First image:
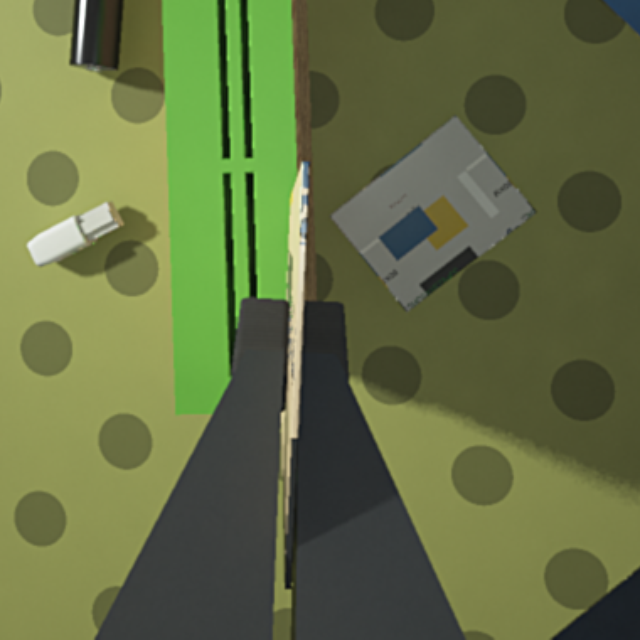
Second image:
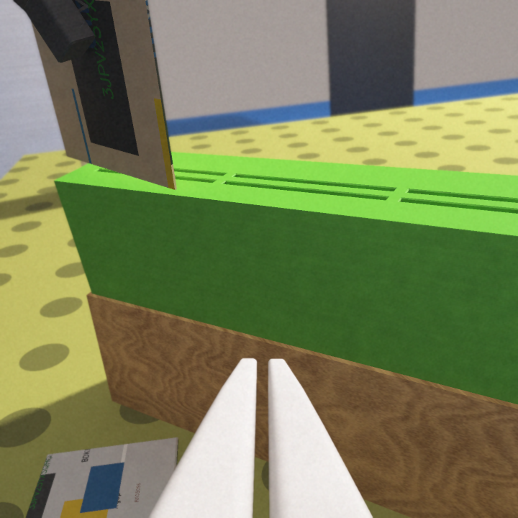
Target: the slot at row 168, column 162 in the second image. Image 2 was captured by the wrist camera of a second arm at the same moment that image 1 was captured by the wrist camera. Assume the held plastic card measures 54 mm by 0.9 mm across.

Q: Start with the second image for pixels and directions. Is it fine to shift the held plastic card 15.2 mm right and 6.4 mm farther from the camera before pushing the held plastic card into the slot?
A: No. Swing the held plastic card's tail end 3 degrees left and 6 degrees farther from the camera, pivoting on its leading end. Roll it 5 degrees counterclockwise, as seen from its tail end. Then make that move, and guide it straight in.
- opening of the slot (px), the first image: x=230, y=275
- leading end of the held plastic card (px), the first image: x=288, y=298
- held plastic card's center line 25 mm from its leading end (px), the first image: x=289, y=309
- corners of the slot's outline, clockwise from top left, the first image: x=223, y=173, x=231, y=173, x=238, y=376, x=229, y=376
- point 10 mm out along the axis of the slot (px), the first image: x=226, y=282
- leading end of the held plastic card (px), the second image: x=118, y=172
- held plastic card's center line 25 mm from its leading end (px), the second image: x=102, y=100
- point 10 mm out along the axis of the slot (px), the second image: x=156, y=142
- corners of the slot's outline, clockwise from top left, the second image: x=106, y=164, x=110, y=162, x=226, y=172, x=222, y=175
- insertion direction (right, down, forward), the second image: [0.14, 0.86, 0.48]
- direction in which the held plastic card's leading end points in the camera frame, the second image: [0.06, 0.83, 0.56]
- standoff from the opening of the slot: 4.4 mm
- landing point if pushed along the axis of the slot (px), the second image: x=121, y=183
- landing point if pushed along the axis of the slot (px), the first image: x=288, y=294

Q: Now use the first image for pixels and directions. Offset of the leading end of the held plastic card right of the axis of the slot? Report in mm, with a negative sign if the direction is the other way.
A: 15.7

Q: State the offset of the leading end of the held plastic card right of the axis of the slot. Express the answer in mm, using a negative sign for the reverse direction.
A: 15.7

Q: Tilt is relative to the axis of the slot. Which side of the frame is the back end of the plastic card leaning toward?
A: Right

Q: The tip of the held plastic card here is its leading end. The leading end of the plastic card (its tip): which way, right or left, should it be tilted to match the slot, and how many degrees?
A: Right, 2°
